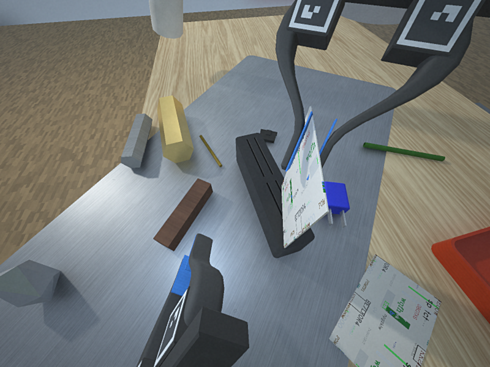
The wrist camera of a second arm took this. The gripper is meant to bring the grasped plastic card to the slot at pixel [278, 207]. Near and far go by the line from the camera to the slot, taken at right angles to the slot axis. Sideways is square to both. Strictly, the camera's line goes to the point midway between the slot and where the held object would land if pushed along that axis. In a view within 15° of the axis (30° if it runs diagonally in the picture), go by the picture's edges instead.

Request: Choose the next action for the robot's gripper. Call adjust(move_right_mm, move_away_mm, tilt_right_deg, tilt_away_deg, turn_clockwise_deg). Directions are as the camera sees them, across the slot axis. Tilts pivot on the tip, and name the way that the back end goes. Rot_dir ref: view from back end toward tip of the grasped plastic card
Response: adjust(-6.2, 6.4, -1, 5, -21)
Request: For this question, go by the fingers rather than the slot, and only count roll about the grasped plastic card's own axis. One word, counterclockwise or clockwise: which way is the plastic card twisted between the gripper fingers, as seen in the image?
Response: counterclockwise
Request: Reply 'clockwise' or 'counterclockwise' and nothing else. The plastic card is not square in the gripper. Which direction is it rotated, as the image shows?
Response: counterclockwise
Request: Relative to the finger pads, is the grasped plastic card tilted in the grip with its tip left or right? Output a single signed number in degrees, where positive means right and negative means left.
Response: -1
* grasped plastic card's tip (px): (283, 214)
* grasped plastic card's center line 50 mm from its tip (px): (297, 188)
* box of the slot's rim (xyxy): [266, 183, 292, 235]
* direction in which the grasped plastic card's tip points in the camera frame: [0.05, 0.46, 0.89]
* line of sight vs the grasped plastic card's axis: 21 deg
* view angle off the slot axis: 28 deg
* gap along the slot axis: 2.9 mm
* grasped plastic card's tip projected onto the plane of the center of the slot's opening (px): (282, 216)
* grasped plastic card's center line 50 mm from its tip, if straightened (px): (298, 182)
